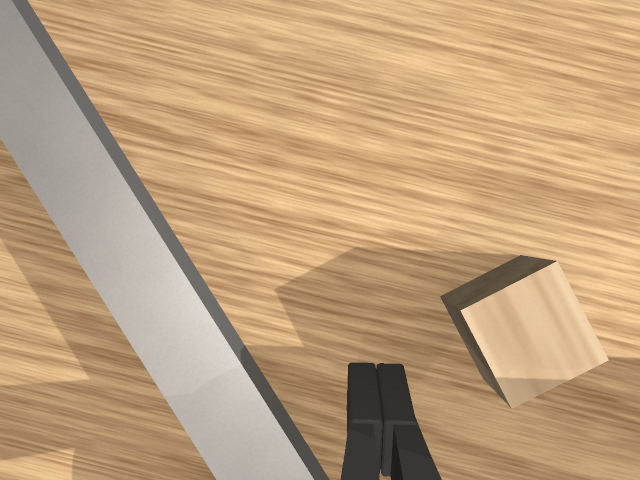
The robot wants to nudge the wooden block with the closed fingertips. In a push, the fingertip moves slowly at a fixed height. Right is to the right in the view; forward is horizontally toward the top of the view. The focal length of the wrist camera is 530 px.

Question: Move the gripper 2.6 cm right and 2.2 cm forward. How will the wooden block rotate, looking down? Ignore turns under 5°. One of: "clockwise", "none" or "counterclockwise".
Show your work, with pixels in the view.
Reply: The push goes from (374, 386) to (463, 312).
In the view, it goes mostly right.
The center of mass is at (516, 325). Projected to the push's height, it's at (506, 319).
The push's line passes above the center of mass.
Pushing right, above the center of mass, turns it clockwise.
Answer: clockwise
